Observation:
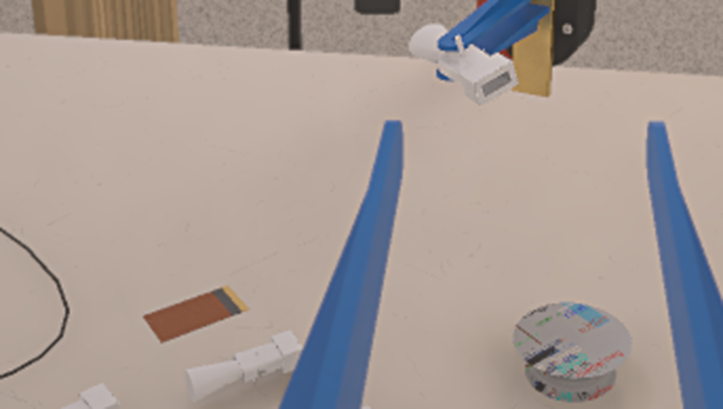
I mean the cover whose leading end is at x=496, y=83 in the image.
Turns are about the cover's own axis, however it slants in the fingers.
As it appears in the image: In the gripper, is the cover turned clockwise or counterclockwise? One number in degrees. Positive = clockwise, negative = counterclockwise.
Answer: -19
